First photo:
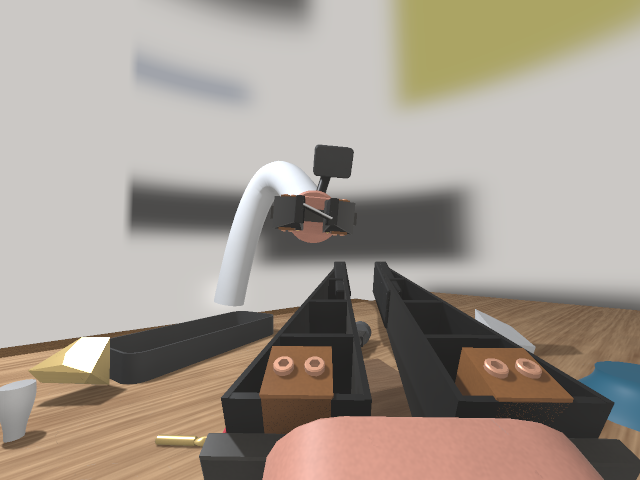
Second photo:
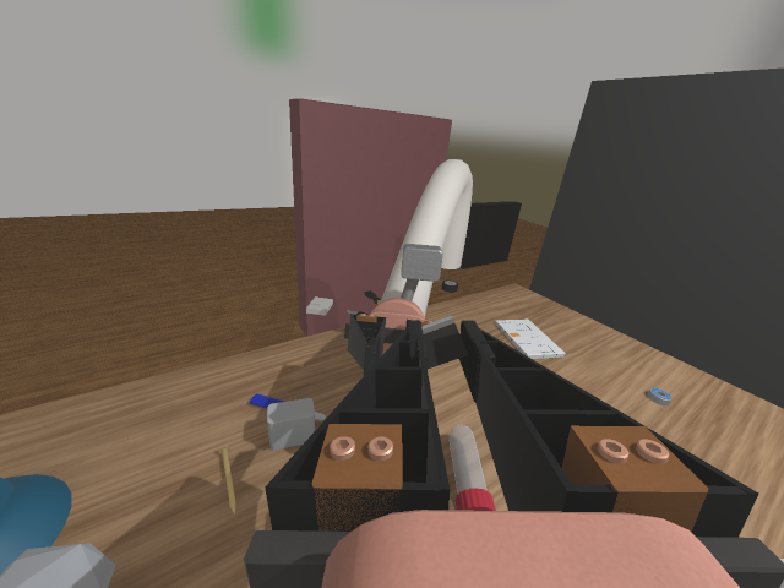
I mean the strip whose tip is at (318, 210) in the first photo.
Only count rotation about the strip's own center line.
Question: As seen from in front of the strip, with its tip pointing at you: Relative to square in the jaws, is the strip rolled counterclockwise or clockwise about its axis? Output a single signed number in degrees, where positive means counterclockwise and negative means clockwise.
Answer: -22
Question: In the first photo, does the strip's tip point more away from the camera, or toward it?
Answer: Toward
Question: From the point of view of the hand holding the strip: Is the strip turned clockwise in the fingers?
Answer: No
